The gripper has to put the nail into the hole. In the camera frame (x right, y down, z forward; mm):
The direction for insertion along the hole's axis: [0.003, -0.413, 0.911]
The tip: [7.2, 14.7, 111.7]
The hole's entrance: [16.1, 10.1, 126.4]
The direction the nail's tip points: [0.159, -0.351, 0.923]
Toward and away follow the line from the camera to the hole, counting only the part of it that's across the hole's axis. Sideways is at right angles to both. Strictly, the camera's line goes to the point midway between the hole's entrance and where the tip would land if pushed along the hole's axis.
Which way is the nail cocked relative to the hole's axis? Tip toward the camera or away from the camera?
Away
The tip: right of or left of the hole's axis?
Left
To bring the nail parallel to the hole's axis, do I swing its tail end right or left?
Right
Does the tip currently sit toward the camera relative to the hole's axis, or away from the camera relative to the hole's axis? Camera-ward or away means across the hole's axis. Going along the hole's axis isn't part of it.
Toward
